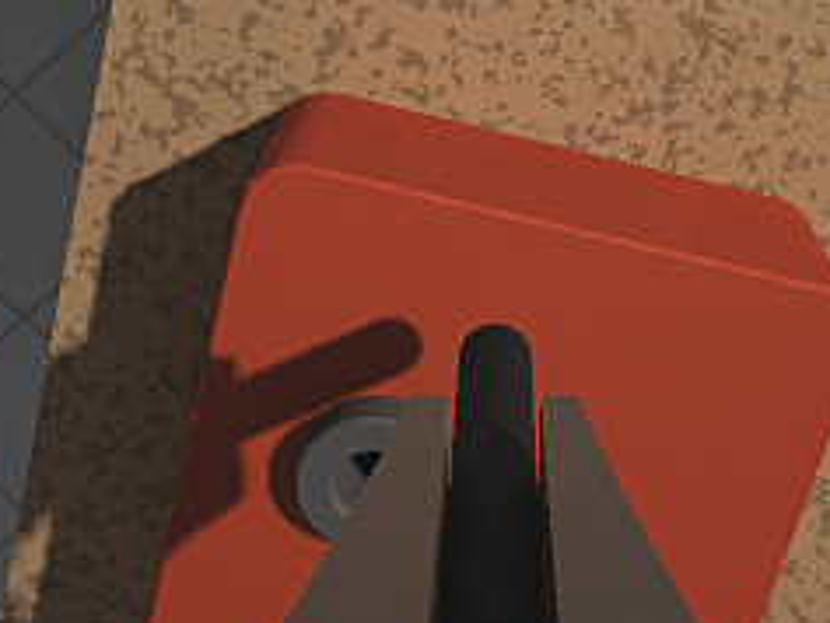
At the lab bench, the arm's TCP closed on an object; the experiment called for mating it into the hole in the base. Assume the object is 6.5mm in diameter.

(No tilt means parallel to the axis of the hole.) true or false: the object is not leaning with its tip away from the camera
false

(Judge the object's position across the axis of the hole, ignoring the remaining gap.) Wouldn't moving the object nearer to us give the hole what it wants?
No

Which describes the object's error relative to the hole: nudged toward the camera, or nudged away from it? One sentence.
It's nudged toward the camera.

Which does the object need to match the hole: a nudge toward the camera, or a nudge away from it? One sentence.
It needs a nudge away from the camera.

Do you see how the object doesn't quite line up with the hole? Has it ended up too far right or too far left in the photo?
It's ended up too far right.

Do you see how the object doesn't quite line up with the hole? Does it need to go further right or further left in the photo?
It needs to go further left.

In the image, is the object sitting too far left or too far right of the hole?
Right
